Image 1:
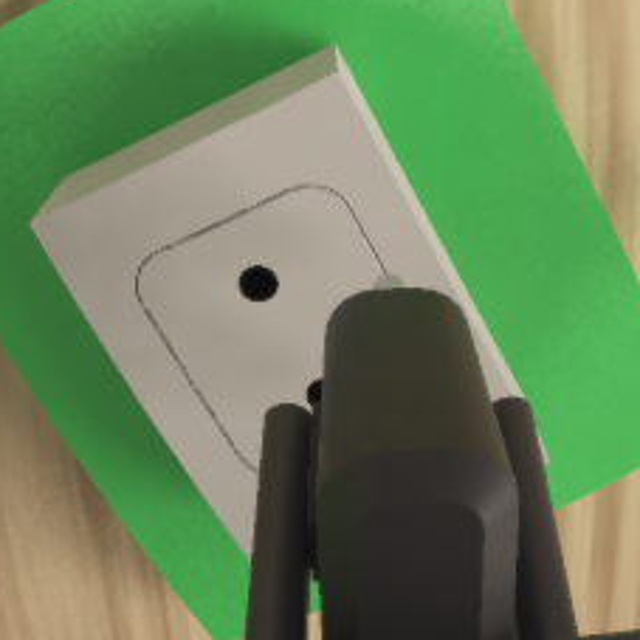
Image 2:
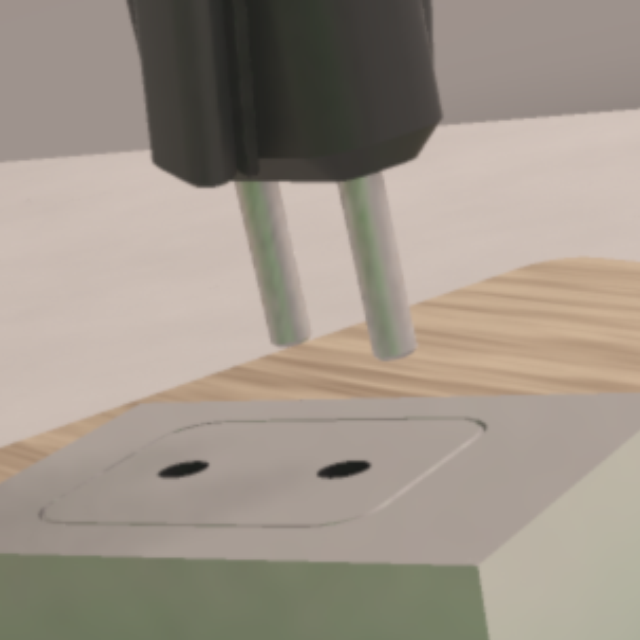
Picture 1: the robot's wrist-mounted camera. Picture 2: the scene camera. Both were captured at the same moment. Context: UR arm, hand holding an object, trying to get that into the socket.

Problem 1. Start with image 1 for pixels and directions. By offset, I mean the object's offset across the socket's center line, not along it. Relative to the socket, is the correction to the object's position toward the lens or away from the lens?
Away from the lens

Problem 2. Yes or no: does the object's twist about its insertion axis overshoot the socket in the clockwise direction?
Yes

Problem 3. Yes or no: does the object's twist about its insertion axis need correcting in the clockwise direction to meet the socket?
No

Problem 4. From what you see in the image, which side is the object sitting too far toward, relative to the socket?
The right

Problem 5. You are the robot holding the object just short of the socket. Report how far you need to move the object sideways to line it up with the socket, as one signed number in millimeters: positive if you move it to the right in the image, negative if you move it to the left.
-12.6 mm

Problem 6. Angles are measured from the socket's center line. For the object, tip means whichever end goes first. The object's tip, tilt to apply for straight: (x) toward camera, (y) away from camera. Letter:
x

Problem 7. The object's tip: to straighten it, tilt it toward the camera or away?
Toward, by 2.1°.
